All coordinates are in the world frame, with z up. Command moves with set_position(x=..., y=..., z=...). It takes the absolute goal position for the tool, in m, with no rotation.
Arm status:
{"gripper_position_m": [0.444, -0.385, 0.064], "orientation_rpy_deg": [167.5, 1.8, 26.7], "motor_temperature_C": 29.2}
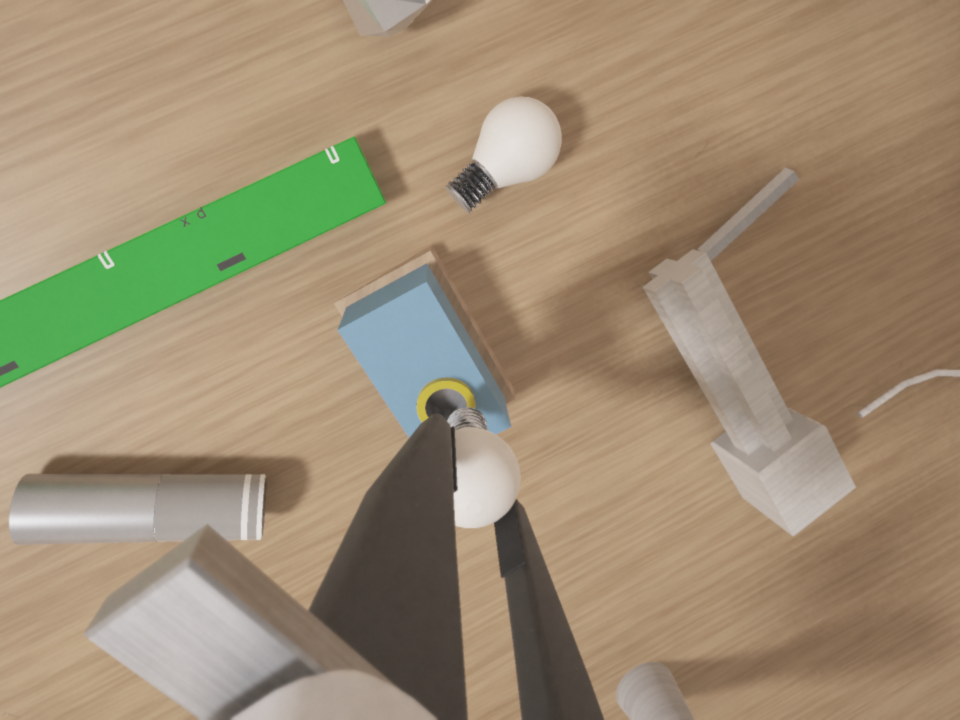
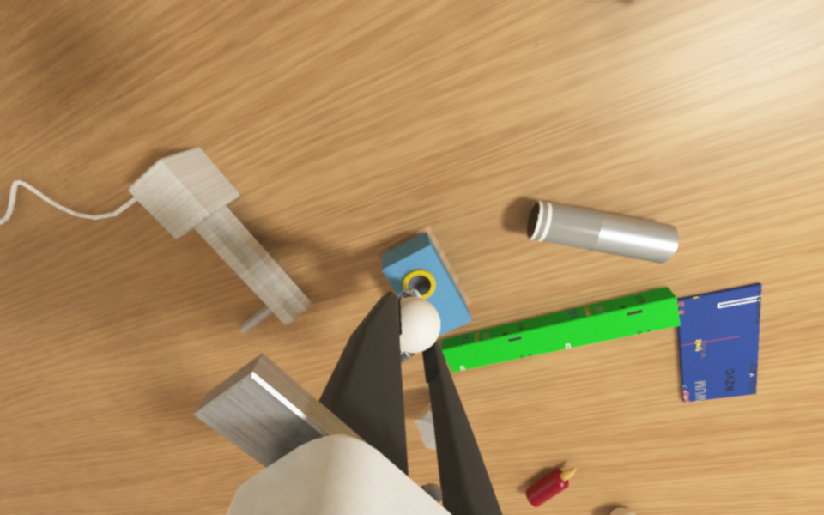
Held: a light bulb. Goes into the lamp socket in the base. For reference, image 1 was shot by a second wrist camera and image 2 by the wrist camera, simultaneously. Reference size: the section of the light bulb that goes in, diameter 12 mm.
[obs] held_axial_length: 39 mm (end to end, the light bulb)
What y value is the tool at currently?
-0.385
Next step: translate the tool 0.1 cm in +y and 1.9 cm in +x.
set_position(x=0.463, y=-0.384, z=0.064)
